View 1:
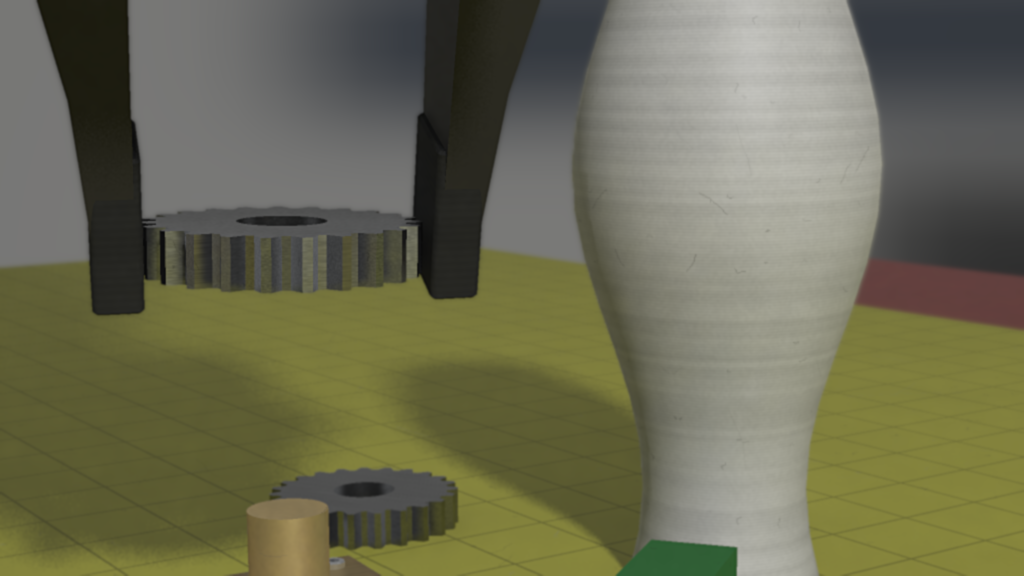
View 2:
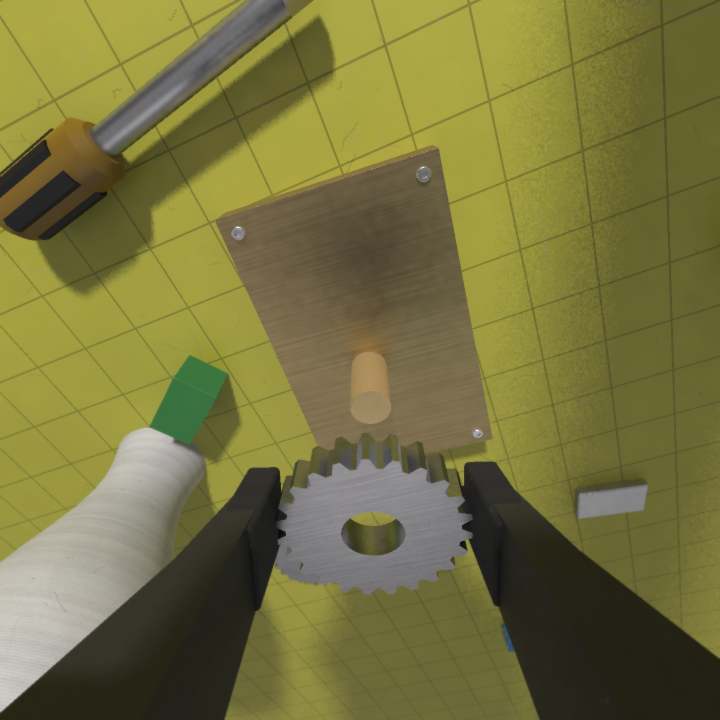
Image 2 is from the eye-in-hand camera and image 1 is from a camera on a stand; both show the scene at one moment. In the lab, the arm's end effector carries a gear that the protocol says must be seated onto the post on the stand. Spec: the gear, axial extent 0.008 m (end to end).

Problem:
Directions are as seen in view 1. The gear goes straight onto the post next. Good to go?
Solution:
Yes. It's lined up and straight, so push it straight on.
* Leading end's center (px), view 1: (282, 271)
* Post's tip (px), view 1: (287, 508)
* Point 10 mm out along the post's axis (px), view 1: (285, 447)
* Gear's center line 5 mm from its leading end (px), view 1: (282, 240)
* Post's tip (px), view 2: (370, 407)
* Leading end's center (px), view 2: (372, 505)
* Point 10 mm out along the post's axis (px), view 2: (371, 428)
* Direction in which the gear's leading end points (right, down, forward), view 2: [0.03, -0.48, 0.88]
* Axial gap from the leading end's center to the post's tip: 38.2 mm
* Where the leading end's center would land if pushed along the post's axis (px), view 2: (369, 407)
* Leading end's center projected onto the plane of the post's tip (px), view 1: (289, 509)

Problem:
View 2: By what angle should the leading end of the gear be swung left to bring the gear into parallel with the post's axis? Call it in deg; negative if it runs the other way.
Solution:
1
